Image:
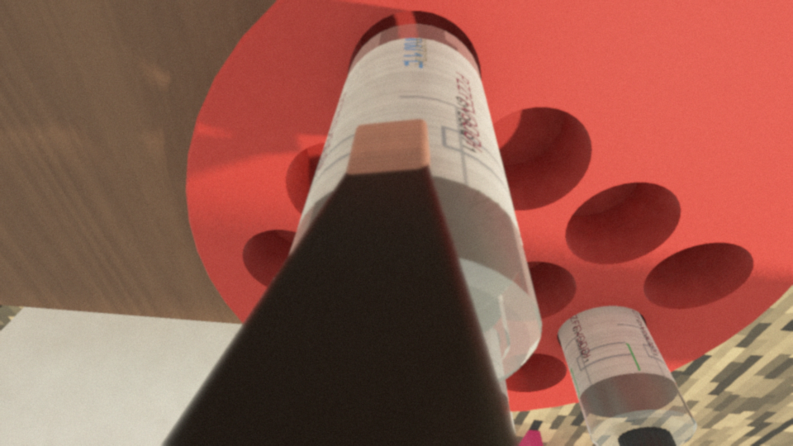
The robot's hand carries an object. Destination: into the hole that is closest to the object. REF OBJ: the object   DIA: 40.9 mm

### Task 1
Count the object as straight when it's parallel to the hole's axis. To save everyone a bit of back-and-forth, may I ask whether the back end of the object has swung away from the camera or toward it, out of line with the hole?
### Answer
Away
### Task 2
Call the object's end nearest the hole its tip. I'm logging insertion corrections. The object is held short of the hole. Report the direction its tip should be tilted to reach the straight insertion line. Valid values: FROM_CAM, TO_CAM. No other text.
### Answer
FROM_CAM
